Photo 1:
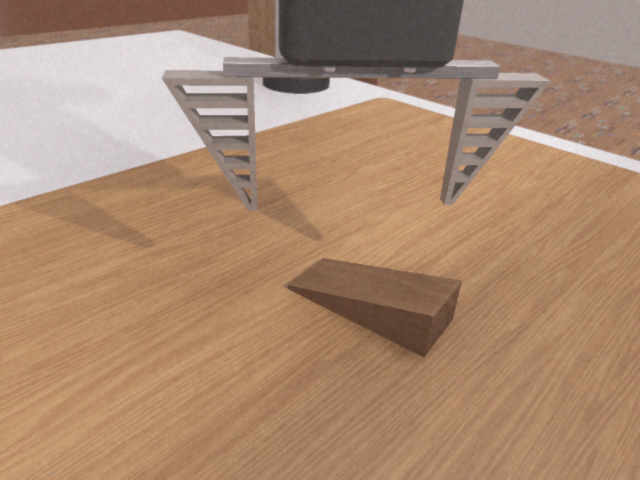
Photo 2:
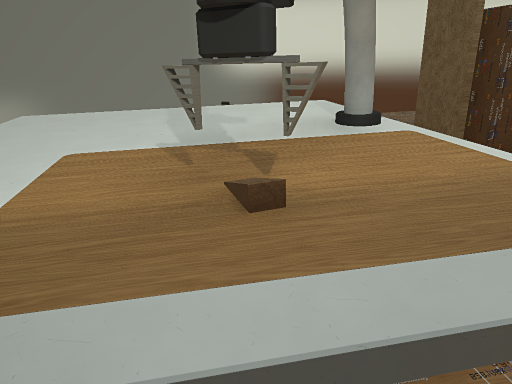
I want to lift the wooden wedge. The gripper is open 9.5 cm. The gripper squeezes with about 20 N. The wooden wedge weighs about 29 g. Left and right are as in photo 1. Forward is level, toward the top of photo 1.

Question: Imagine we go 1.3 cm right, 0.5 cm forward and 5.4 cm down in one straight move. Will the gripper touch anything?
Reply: No.
